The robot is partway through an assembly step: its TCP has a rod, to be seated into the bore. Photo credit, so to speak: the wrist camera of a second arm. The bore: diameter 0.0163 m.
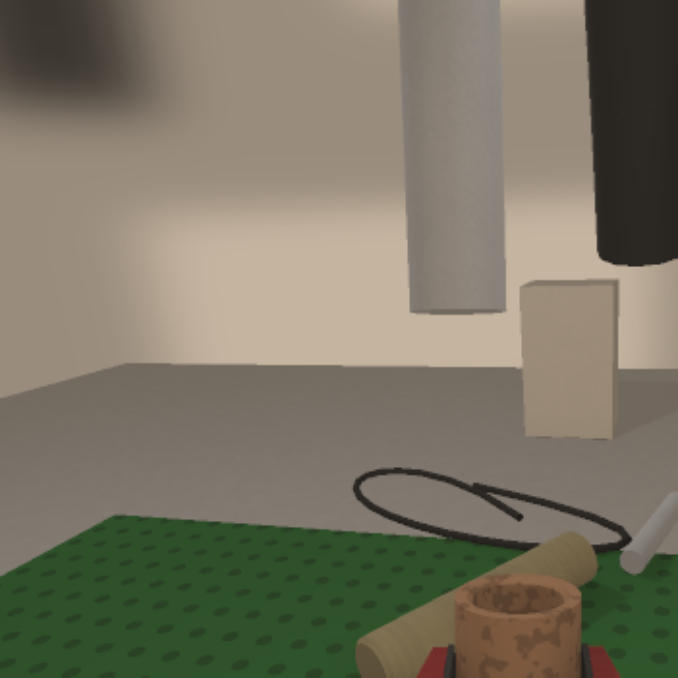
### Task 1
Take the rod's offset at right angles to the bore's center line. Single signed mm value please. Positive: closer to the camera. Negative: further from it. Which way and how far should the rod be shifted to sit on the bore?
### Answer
-6.6
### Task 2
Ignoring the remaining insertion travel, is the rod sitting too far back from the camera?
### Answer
No.
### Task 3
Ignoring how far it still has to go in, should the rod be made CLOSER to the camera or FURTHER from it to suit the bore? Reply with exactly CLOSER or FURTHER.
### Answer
FURTHER
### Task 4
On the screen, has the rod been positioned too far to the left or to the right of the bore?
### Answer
It has been positioned too far to the left.
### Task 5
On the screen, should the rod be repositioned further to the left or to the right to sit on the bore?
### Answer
It should be repositioned further to the right.
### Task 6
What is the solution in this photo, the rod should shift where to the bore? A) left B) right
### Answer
B
